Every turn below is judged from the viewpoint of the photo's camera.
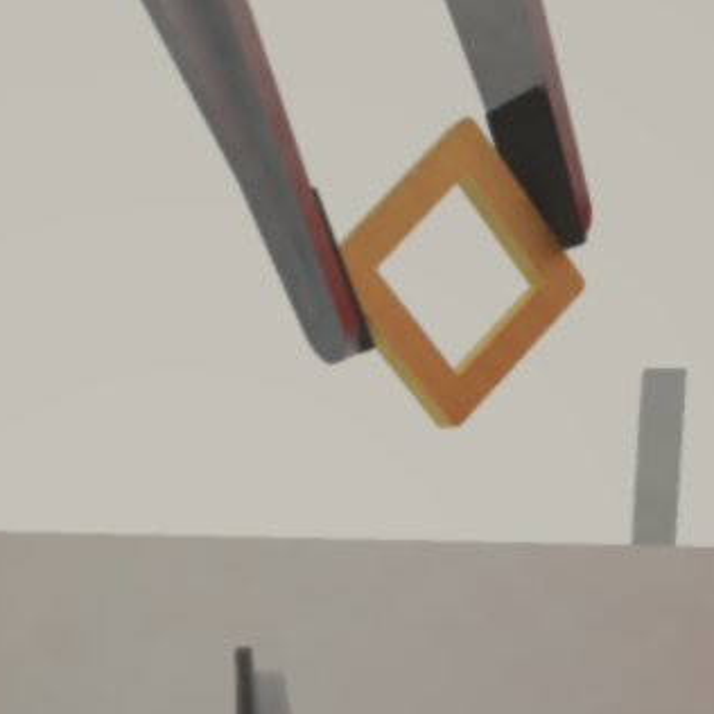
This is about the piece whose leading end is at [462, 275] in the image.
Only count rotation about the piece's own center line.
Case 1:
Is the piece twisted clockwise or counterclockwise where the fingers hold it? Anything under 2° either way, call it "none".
Counterclockwise

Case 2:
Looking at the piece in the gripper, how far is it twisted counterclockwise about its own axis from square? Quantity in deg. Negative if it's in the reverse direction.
19.4

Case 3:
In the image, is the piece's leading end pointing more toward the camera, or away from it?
Toward
